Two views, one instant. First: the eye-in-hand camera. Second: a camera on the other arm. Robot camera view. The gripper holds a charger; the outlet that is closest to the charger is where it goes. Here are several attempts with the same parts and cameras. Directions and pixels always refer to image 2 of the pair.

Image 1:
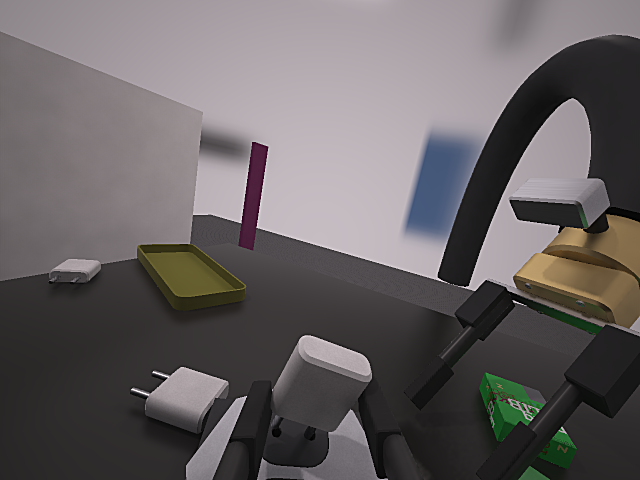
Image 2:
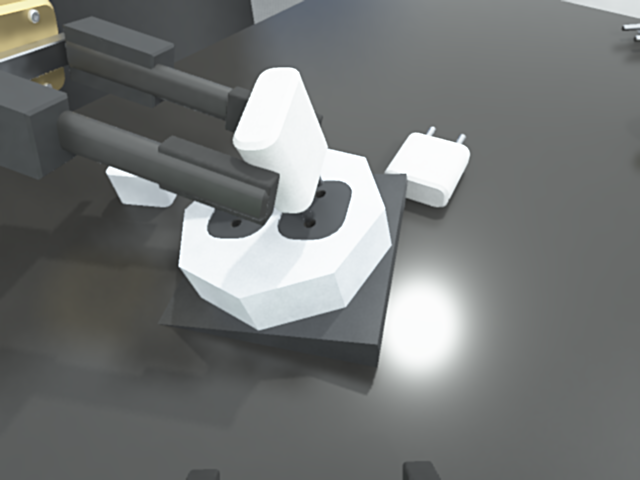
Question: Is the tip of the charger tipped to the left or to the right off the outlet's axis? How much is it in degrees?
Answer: Right, 5 degrees
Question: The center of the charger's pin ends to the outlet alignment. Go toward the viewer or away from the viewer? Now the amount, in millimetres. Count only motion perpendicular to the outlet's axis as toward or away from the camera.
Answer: Toward, 2 mm
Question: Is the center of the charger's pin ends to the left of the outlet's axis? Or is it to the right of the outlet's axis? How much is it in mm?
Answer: Right, 1 mm

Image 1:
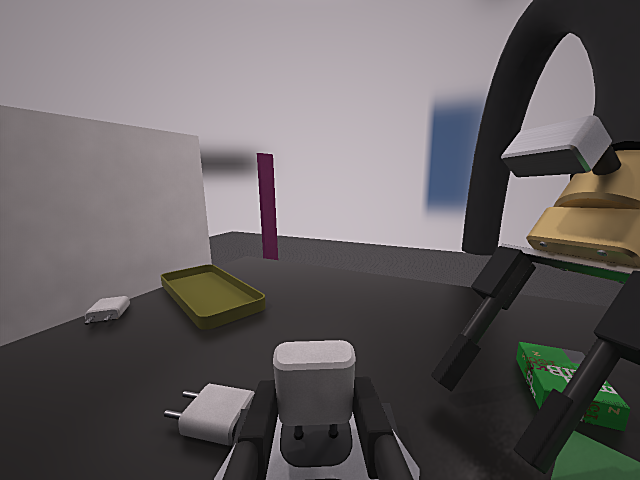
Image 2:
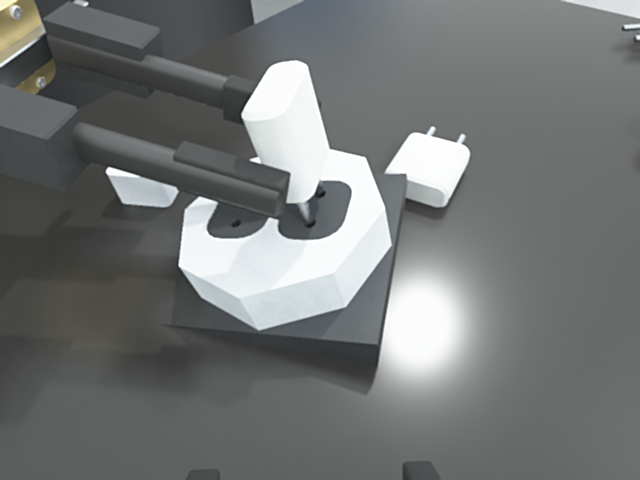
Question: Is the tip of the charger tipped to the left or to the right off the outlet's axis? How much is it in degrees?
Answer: 0 degrees
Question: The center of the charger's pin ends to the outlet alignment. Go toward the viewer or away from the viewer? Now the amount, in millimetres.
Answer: 0 mm
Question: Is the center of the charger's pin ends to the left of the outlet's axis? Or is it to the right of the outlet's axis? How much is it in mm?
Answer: 0 mm

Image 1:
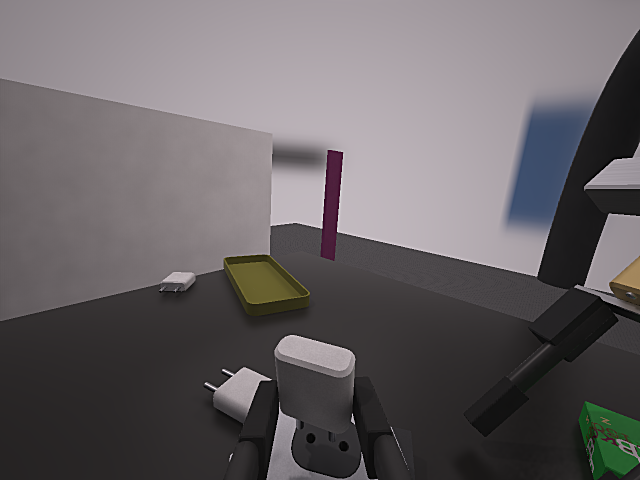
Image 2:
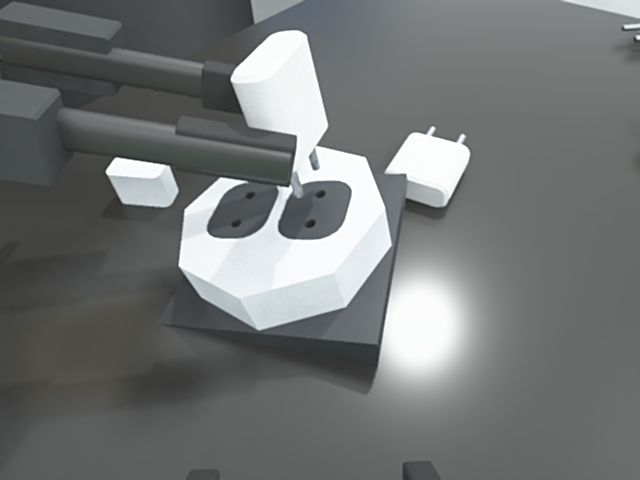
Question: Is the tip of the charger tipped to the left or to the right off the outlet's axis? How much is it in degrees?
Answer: Left, 1 degree
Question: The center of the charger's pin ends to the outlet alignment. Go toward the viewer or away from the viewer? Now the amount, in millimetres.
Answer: Toward, 6 mm

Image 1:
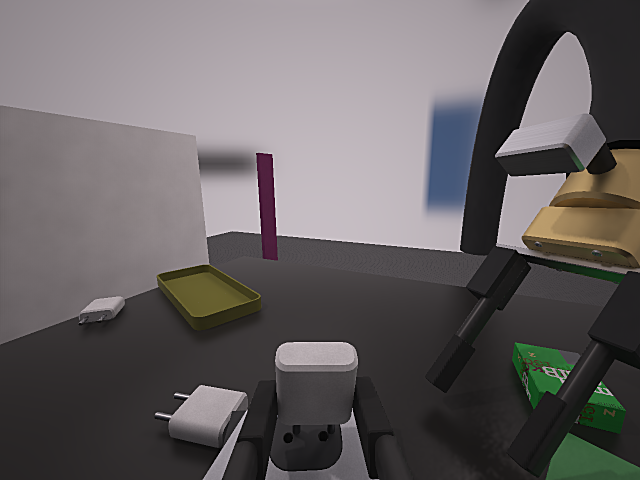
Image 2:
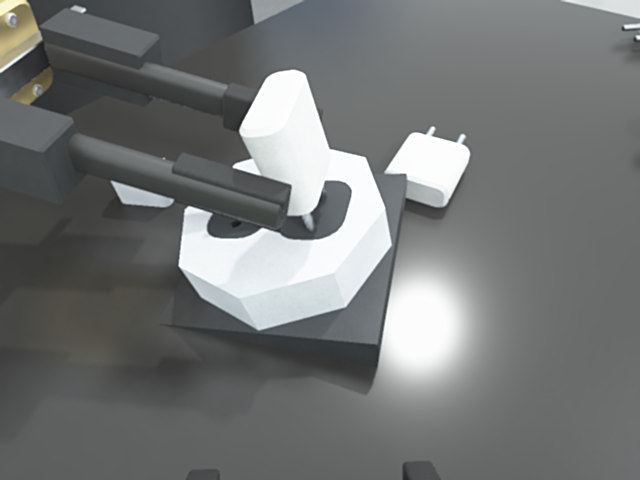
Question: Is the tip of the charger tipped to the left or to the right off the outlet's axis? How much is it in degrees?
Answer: Right, 2 degrees
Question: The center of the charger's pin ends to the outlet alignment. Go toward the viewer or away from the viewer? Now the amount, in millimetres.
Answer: Away, 5 mm
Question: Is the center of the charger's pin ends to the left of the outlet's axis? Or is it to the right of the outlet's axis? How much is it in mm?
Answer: 0 mm
